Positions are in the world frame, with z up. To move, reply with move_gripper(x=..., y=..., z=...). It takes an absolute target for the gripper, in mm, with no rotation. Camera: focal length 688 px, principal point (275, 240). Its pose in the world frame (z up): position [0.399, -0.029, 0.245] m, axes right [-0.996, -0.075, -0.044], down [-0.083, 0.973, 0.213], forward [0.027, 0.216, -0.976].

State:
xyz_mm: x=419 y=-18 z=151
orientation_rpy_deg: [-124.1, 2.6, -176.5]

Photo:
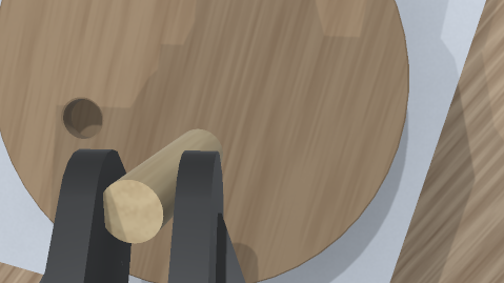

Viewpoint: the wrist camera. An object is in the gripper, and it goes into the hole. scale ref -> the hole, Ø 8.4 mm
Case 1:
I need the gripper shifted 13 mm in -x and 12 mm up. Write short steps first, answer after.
Now at x=419 y=-18 z=151
Move by x=-13 y=0 z=12
x: 419 - 13 = 406
y: -18 + 0 = -18
z: 151 + 12 = 163
Answer: move_gripper(x=406, y=-18, z=163)
